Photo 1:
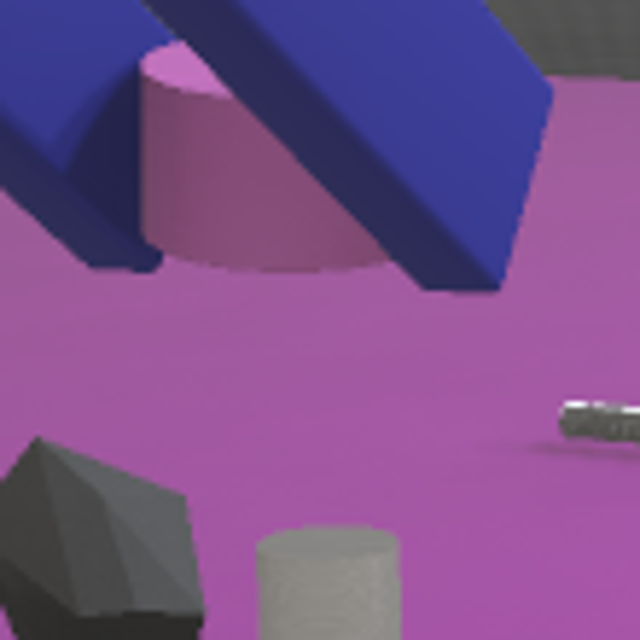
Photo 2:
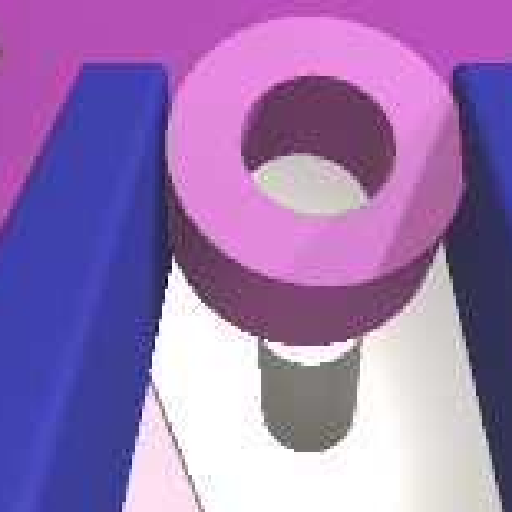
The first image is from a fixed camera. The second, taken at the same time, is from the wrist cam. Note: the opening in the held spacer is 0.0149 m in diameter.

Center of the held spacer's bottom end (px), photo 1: (289, 232)
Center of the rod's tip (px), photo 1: (327, 543)
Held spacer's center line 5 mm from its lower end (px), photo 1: (289, 182)
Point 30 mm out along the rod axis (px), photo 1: (316, 248)
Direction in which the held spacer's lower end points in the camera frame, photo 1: [0.01, 0.91, 0.40]
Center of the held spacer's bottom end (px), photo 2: (302, 217)
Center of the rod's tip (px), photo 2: (309, 310)
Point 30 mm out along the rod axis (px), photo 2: (310, 196)
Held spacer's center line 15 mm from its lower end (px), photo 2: (316, 151)
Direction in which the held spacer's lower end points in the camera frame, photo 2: [-0.08, 0.50, 0.86]
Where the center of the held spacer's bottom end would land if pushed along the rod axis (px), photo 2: (303, 338)
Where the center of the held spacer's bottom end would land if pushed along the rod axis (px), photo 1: (301, 551)

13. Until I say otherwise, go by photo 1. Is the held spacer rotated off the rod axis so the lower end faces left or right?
Left

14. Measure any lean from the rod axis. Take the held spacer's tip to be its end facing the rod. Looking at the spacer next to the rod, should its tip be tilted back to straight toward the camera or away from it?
Its tip should be tilted back toward the camera.

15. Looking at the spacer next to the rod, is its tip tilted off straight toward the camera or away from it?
Its tip is tilted off away from the camera.

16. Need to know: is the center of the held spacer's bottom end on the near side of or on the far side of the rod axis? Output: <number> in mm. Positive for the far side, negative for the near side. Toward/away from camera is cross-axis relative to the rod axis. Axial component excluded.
-3

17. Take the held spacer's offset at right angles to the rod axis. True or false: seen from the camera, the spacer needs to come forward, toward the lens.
False

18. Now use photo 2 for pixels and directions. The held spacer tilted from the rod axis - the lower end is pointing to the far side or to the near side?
Far side
